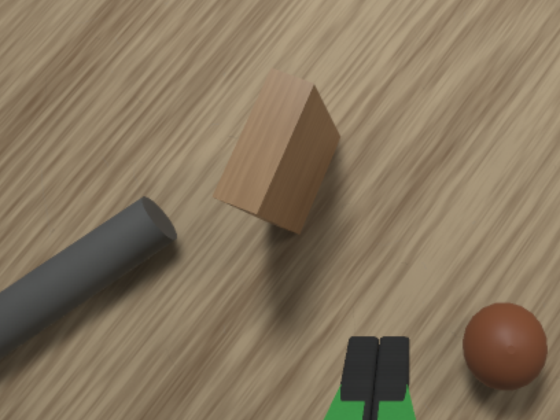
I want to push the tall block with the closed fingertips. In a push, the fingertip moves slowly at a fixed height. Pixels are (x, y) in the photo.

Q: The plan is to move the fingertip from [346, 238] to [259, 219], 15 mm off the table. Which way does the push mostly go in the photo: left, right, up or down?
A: left

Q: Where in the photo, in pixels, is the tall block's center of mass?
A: [287, 161]

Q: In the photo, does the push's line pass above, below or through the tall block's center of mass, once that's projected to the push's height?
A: Below it

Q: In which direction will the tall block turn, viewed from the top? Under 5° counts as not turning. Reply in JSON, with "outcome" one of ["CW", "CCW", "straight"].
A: {"outcome": "CW"}
